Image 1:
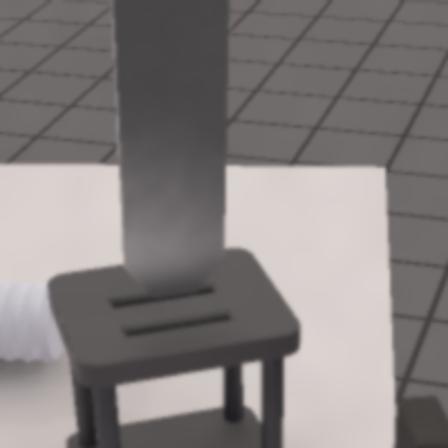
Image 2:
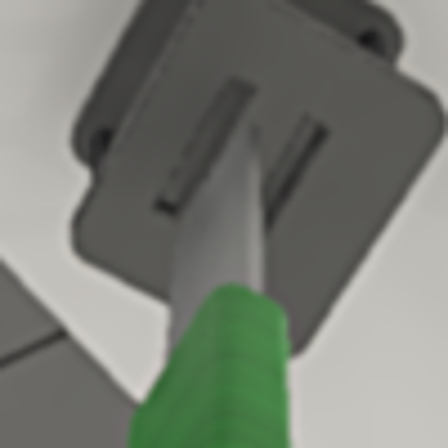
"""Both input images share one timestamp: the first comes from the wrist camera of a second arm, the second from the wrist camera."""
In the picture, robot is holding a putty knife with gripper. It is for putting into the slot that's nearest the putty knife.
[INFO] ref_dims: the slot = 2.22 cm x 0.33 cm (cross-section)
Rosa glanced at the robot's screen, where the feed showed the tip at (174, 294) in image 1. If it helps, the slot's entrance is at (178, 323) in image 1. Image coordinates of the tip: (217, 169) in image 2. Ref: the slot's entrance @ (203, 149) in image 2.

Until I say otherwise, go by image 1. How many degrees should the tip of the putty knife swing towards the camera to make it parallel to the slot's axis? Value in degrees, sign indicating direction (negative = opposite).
4.9
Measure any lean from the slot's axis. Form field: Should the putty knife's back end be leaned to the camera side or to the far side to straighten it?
The back end should be leaned 4.9° to the far side.
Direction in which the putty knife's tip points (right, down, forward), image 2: [0.00, -0.51, 0.86]
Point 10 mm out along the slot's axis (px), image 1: (176, 279)
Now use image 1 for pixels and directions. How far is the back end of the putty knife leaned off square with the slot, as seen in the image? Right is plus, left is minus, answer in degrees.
1.6°
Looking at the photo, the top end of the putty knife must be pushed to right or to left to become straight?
left
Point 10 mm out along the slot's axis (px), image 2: (207, 173)
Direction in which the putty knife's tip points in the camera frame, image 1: [0.00, 0.73, 0.69]
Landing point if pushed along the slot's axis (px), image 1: (176, 318)
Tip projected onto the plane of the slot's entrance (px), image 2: (215, 156)
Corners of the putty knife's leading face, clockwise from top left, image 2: (231, 140), (236, 143), (203, 198), (199, 195)
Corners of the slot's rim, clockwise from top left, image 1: (123, 327), (227, 311), (232, 318), (127, 335)
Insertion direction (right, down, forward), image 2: [-0.08, -0.54, 0.84]
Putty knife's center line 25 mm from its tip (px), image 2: (214, 228)
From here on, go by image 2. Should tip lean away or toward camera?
toward
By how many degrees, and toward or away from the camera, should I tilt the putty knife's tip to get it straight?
3.0 degrees, toward the camera.
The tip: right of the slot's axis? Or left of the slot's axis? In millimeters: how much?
1.5 mm right
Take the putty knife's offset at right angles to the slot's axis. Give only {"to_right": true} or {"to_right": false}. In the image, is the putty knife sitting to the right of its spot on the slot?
{"to_right": true}
